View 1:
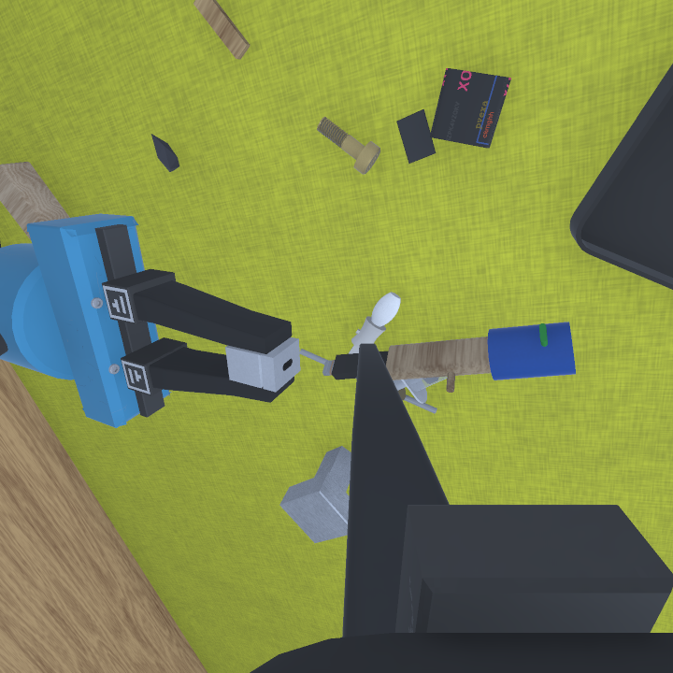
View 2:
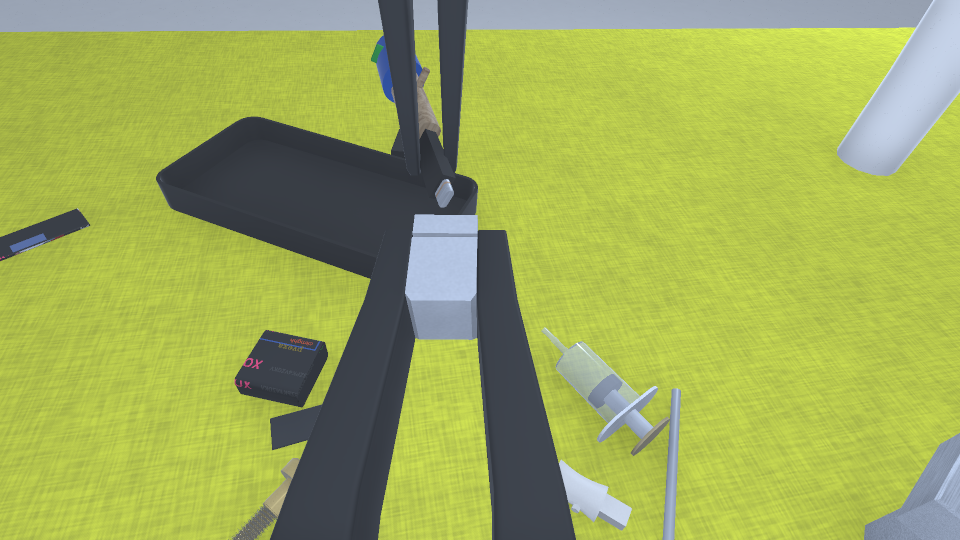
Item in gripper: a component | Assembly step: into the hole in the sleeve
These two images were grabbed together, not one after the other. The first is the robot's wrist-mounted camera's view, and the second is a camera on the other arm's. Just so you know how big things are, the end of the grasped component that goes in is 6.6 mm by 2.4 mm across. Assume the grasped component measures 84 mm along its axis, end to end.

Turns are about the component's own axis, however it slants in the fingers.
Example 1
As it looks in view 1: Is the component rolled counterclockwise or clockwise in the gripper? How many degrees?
Counterclockwise, 31 degrees
